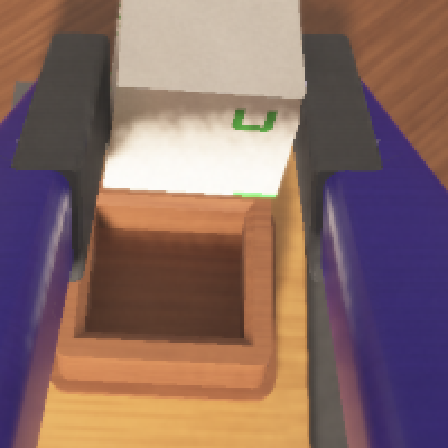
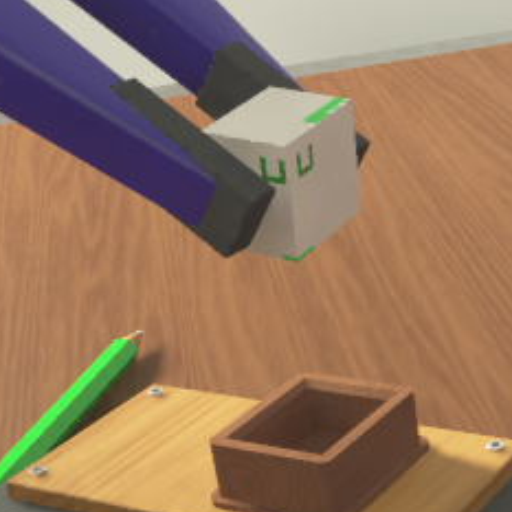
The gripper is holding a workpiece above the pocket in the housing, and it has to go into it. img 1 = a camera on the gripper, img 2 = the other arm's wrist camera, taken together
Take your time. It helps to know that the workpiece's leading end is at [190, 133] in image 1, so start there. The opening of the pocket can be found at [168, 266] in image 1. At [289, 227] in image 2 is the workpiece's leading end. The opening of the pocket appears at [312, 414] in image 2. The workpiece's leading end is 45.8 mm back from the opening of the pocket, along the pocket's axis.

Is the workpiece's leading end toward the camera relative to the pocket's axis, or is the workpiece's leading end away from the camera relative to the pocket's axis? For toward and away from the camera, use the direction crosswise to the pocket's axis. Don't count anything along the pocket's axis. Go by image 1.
away

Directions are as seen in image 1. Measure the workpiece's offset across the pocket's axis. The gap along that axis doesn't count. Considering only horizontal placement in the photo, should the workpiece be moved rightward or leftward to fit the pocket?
It should be moved leftward.

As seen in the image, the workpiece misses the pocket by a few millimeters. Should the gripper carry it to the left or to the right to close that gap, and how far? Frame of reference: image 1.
To the left, 2.2 mm

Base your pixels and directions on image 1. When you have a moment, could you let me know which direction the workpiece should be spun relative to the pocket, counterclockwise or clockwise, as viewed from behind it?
Clockwise

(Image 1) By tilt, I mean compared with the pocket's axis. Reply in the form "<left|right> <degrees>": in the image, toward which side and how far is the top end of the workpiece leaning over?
right 4

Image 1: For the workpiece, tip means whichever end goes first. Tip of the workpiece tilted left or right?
Left

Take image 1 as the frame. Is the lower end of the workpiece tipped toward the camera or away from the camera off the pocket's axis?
toward
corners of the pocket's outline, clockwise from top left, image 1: [96, 201], [246, 208], [244, 335], [83, 328]
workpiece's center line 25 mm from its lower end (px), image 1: [211, 34]
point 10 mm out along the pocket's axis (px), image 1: [169, 245]
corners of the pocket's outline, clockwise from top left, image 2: [234, 435], [306, 382], [388, 393], [320, 450]
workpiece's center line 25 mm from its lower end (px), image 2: [277, 117]
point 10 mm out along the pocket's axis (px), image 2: [306, 374]
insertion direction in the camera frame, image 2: [0.11, 0.91, 0.39]
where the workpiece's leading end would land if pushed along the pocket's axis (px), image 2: [321, 421]
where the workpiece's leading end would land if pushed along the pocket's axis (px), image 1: [181, 245]
